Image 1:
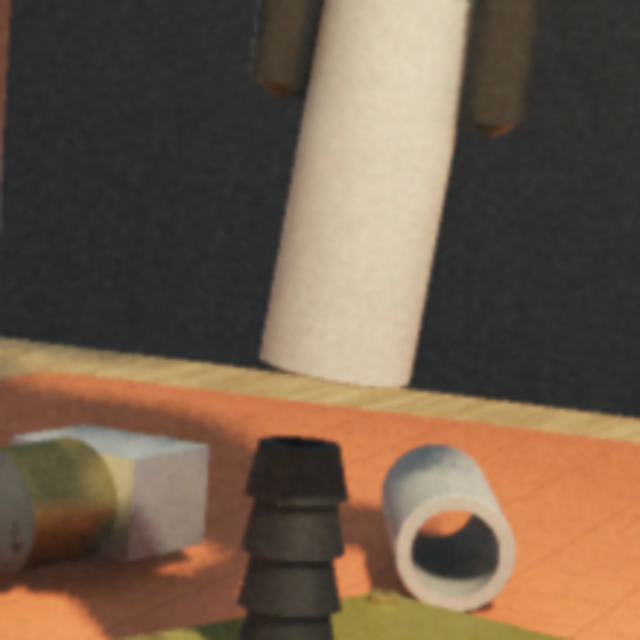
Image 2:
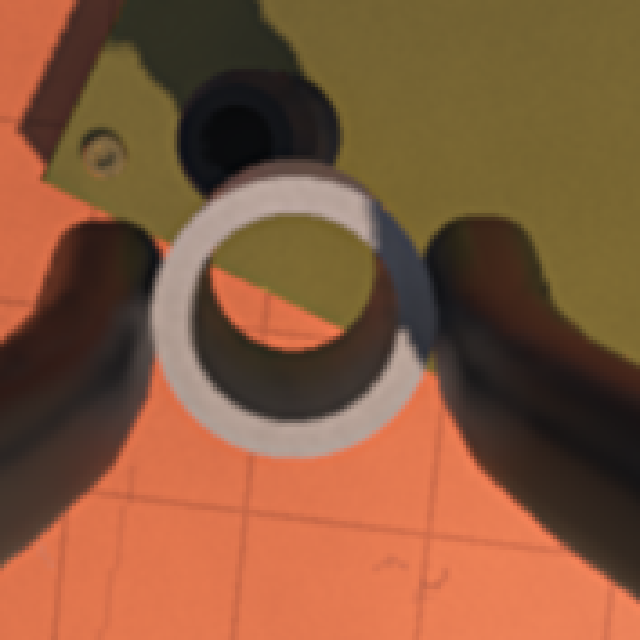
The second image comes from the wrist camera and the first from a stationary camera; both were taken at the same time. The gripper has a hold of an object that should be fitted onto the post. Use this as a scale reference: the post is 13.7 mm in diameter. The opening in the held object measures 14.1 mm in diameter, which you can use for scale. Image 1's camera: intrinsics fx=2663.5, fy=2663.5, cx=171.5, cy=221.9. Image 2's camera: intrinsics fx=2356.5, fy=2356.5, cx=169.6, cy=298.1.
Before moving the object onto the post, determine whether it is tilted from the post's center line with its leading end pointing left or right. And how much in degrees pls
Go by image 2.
left, 7 deg
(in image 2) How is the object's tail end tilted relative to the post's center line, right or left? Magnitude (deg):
right, 7 deg
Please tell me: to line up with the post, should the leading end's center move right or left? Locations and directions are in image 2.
left
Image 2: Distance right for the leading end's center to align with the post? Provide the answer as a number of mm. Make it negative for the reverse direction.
-6.6
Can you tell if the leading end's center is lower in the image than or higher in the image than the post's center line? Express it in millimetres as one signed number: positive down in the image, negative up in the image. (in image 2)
10.7
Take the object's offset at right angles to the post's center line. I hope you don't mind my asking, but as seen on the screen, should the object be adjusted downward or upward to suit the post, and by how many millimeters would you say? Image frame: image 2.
Upward, 10.7 mm
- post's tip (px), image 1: x=299, y=442
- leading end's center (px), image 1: x=334, y=370
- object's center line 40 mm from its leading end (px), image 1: x=392, y=53
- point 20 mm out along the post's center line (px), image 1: x=309, y=289
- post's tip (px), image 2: x=235, y=141
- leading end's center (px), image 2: x=293, y=268
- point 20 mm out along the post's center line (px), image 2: x=201, y=145
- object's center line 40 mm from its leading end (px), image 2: x=293, y=307
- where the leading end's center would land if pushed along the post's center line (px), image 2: x=307, y=259
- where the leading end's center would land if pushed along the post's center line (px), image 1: x=328, y=460
